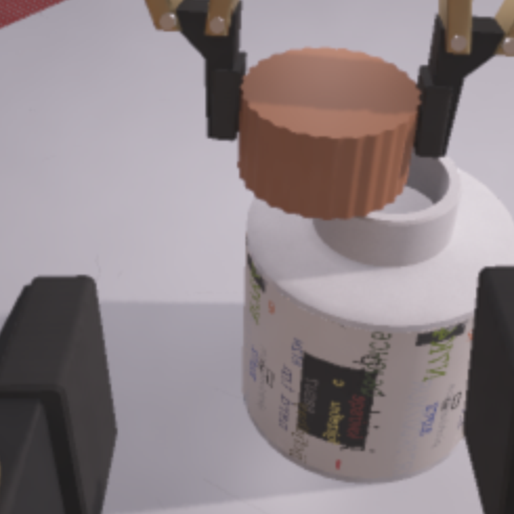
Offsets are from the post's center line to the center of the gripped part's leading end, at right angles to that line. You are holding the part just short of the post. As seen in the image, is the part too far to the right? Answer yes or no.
No

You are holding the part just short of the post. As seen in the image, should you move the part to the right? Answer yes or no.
Yes

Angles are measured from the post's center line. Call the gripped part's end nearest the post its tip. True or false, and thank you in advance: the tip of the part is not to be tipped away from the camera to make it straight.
False

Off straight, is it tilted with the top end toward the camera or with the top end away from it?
Top away

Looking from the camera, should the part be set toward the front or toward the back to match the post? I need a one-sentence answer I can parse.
It should be set toward the back.

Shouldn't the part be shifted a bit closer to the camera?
No

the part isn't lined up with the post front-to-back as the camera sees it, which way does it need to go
back, away from the camera
